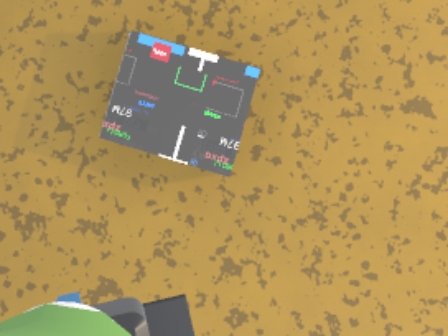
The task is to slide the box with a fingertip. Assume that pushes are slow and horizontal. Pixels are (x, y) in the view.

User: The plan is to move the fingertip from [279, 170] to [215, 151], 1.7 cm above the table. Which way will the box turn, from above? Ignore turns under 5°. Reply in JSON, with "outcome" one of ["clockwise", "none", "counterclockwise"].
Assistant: {"outcome": "clockwise"}

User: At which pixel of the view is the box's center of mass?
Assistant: [178, 102]

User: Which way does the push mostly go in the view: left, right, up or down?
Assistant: left
